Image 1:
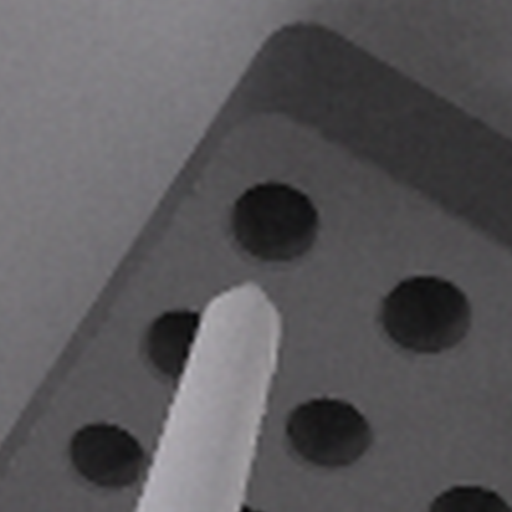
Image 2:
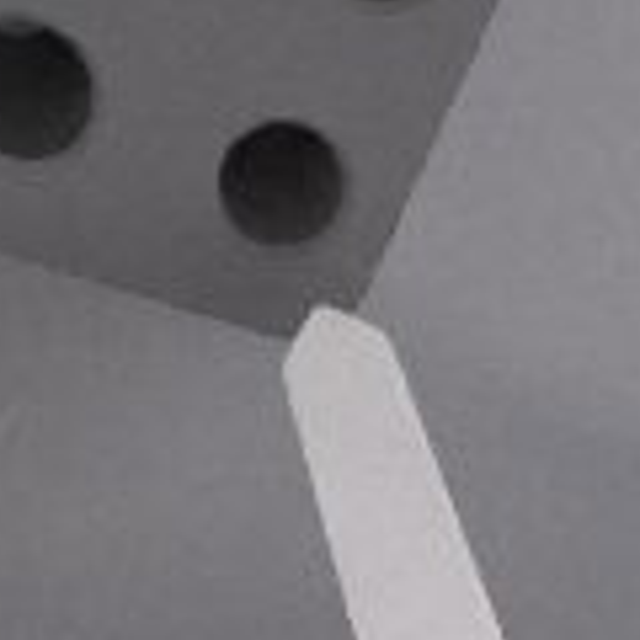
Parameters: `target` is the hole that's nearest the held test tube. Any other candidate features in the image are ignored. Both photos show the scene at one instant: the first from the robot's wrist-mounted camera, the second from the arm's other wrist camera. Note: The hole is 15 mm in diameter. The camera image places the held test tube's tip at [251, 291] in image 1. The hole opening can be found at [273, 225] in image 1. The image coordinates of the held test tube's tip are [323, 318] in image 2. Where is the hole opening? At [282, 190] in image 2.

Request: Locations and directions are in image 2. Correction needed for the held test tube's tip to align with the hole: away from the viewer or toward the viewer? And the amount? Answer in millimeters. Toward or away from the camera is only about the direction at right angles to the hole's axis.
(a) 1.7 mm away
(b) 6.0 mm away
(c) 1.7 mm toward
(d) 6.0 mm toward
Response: c
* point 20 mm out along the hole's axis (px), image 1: [258, 281]
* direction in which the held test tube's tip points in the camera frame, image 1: [0.25, -0.43, 0.87]
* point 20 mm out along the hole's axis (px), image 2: [310, 273]
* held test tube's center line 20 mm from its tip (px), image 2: [357, 423]
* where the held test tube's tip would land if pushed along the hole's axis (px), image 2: [286, 204]
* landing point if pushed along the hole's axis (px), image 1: [273, 216]
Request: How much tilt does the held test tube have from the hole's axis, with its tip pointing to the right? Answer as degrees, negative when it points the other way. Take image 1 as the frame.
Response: 0
